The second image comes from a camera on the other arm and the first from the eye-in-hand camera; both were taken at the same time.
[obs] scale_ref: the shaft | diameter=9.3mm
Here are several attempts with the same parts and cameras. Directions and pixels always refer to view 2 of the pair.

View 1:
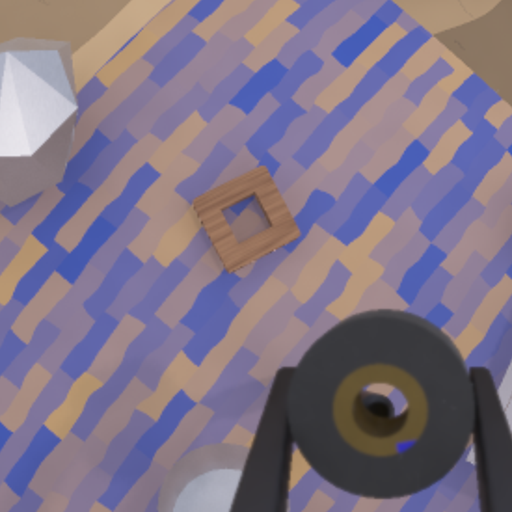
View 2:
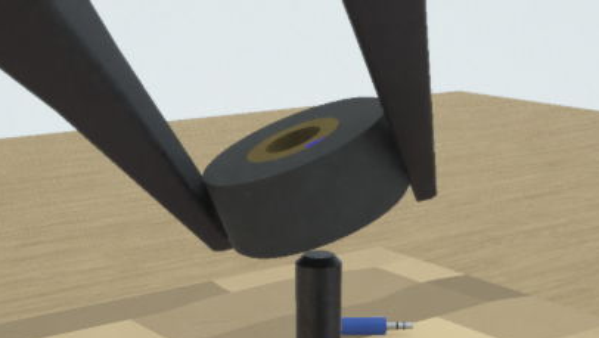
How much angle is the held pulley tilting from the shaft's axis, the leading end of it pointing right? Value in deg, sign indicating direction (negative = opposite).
21

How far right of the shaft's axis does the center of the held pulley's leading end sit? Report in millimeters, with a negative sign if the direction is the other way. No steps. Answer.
1

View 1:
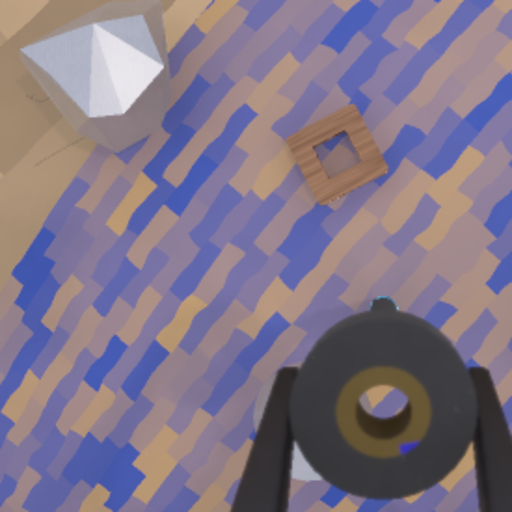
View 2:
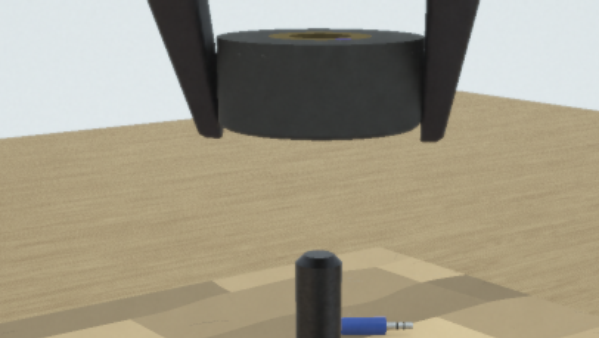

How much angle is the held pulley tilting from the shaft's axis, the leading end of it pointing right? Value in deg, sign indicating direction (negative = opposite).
0

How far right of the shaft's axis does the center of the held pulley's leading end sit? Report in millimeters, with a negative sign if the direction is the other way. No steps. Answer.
0

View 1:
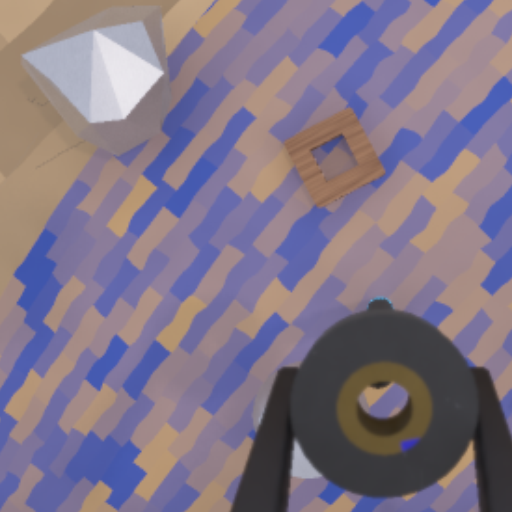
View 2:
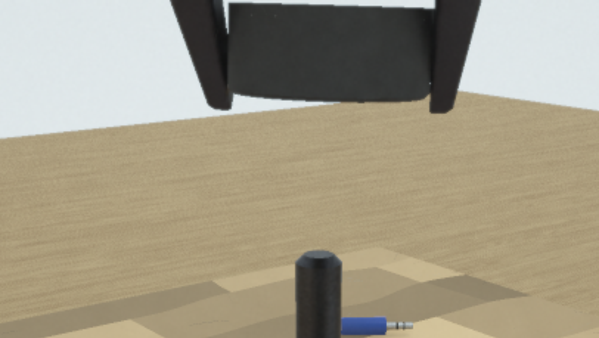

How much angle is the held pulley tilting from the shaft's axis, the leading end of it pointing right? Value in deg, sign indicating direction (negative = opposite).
-2

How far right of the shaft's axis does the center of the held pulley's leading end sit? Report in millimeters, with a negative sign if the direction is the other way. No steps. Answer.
2

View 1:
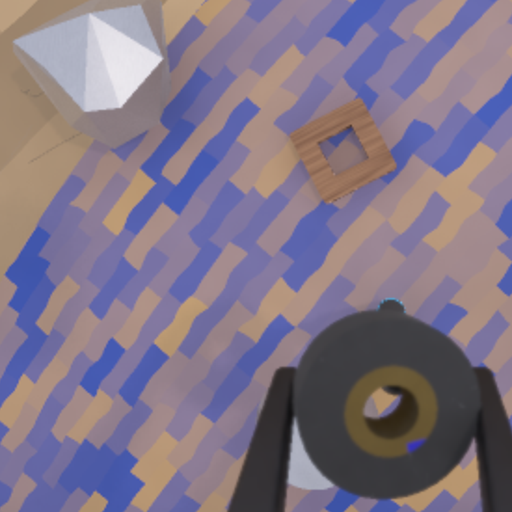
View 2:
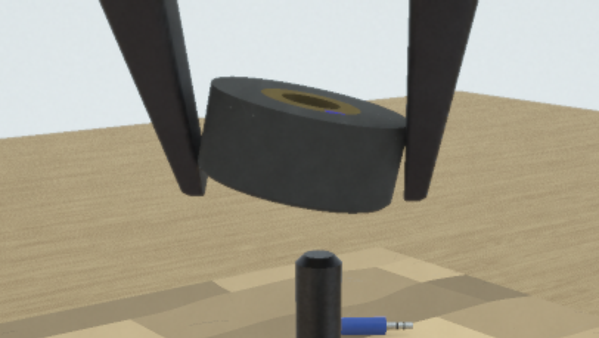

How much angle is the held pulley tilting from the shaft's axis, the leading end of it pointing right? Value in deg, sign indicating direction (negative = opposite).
-11

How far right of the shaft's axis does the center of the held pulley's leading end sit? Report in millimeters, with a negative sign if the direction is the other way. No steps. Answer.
-5
